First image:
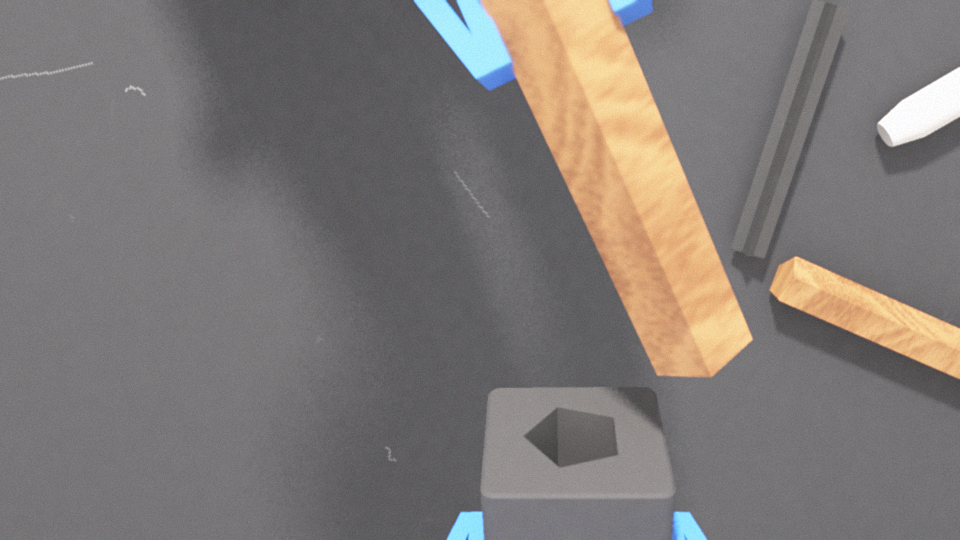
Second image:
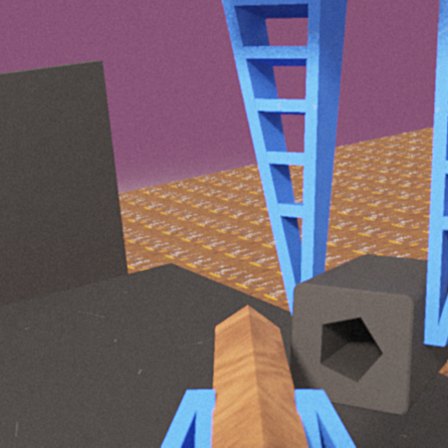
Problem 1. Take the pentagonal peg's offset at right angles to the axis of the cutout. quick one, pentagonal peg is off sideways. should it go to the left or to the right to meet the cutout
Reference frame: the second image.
to the right

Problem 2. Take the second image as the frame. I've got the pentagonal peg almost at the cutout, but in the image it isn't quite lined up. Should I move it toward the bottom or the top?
bottom

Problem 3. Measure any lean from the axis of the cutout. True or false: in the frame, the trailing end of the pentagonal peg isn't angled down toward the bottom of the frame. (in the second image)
False

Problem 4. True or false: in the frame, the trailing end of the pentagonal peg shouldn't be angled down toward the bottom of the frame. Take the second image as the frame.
True

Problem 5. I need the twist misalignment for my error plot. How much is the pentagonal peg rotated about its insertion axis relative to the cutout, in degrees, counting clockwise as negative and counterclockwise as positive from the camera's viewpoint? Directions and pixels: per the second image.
19.3°

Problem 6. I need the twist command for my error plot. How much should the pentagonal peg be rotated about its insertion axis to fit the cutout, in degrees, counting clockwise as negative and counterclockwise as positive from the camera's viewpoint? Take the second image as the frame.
-19.3°

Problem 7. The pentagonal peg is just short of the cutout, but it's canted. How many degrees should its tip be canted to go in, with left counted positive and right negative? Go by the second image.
-23.5°

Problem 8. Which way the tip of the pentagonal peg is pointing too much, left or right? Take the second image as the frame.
It points too much to the left.
